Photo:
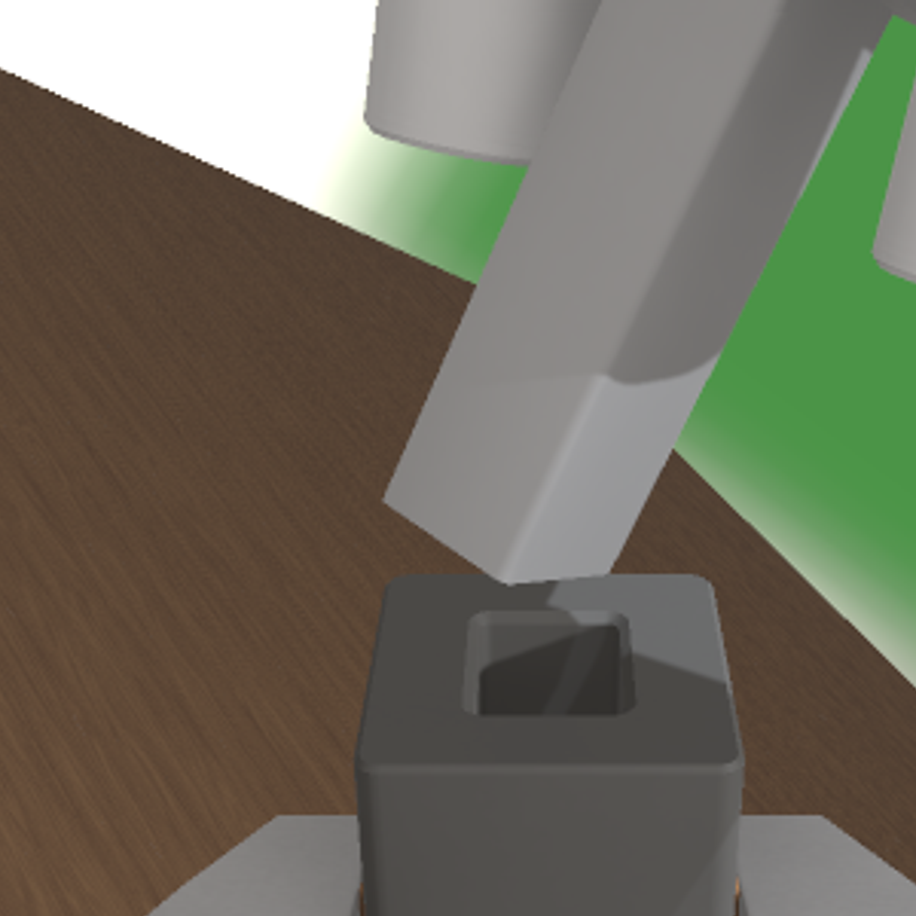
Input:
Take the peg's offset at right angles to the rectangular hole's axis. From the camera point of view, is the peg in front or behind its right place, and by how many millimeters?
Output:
In front, 8.5 mm
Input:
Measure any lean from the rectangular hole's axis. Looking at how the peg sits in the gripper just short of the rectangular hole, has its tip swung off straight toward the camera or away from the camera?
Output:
Its tip has swung 6° toward the camera.
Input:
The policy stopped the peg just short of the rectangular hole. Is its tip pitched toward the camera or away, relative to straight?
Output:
Its tip is pitched toward the camera.
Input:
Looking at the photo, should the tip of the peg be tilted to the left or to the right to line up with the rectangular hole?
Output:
To the right.
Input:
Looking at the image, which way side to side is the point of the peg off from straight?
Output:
Left
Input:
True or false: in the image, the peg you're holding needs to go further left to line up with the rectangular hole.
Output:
False
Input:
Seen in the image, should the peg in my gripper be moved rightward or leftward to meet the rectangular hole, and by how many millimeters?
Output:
Rightward, 2.9 mm
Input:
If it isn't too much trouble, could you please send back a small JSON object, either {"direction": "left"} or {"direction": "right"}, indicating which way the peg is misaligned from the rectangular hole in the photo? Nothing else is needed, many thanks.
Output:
{"direction": "left"}
